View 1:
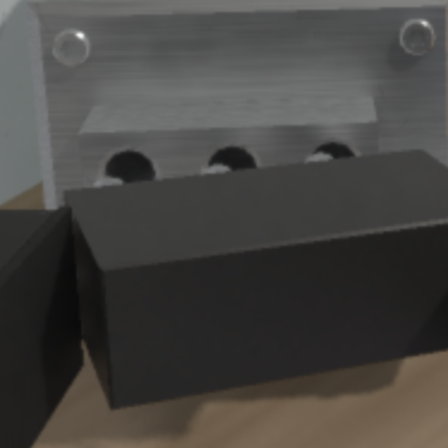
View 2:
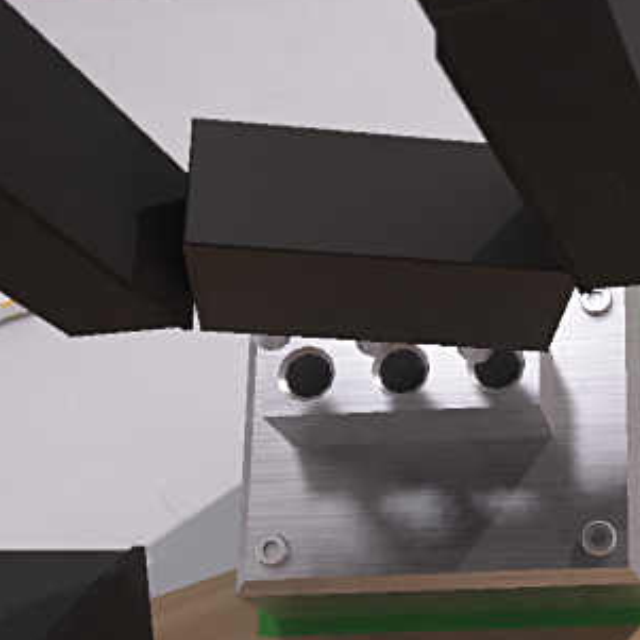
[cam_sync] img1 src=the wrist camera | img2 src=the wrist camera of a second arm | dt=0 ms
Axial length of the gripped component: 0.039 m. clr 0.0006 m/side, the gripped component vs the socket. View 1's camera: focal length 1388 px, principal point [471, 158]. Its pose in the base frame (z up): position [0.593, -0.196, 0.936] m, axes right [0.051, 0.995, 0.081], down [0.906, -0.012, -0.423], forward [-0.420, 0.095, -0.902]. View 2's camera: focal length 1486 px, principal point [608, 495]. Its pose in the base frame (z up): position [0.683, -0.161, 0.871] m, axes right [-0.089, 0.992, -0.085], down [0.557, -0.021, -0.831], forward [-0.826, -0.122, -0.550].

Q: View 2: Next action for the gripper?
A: Swing the gripped component's back end 17 deg left, pivoting on its leading end. Shift the gripped component 1.2 mm right and 1.0 mm down in the image. Then slide it straight in.
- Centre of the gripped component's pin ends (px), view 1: [217, 185]
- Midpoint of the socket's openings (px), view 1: [232, 171]
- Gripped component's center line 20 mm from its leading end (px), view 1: [263, 241]
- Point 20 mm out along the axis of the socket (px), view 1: [222, 226]
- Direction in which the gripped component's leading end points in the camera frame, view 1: [-0.39, -0.26, 0.88]
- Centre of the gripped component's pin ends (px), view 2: [374, 338]
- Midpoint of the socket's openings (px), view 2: [400, 369]
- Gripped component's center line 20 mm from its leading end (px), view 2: [381, 272]
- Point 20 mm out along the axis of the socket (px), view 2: [358, 308]
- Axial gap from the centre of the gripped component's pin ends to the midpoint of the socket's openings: 8.2 mm
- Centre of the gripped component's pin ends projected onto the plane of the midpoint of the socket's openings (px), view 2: [391, 362]
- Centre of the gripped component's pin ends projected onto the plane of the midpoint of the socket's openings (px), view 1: [221, 164]
